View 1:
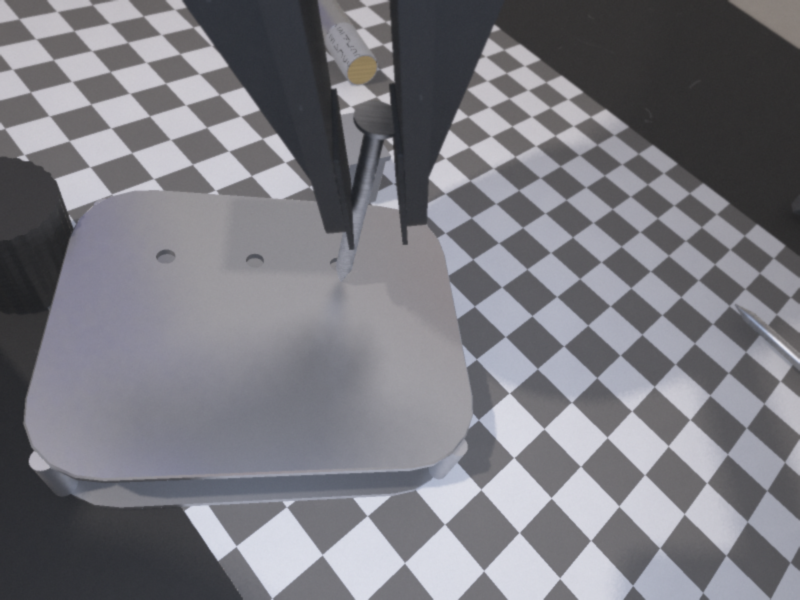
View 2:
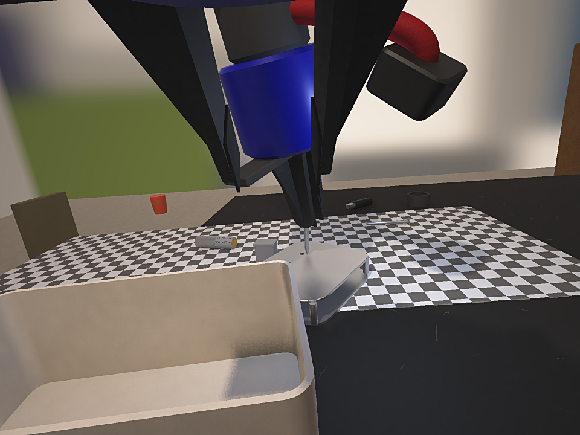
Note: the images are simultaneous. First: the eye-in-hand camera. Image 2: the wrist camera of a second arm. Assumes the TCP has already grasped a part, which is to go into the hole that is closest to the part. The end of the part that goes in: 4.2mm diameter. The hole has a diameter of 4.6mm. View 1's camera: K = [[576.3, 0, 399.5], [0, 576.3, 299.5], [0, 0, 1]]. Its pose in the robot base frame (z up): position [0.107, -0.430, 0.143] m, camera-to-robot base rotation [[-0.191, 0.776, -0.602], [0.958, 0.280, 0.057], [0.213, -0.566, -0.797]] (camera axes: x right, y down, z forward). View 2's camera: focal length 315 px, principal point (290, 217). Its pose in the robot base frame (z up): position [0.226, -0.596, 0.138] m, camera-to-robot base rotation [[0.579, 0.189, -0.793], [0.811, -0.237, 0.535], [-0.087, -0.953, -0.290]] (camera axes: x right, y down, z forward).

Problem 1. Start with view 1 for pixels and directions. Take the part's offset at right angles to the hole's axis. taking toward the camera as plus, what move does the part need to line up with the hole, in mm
-5 mm
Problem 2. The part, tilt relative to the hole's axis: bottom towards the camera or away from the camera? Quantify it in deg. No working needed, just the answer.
Away, 3°
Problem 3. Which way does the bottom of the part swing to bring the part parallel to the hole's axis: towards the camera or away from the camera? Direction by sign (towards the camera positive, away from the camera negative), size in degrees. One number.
+3
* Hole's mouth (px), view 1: (338, 264)
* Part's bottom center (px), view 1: (340, 280)
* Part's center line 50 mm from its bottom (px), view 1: (373, 139)
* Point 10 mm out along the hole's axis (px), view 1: (343, 240)
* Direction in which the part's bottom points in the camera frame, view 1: [-0.21, 0.52, 0.83]
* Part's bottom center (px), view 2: (307, 254)
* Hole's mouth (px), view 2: (302, 253)
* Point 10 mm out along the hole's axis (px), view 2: (301, 243)
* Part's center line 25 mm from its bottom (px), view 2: (306, 229)
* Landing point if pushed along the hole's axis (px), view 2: (307, 254)
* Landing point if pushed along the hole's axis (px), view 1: (340, 280)
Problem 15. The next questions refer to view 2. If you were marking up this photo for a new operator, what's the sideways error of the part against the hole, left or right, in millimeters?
Right, 5 mm
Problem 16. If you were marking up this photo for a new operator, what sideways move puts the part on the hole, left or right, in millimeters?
Left, 5 mm
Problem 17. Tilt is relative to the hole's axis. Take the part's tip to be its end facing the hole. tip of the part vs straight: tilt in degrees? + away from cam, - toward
+2°
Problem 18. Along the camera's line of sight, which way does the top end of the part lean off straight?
Toward the camera
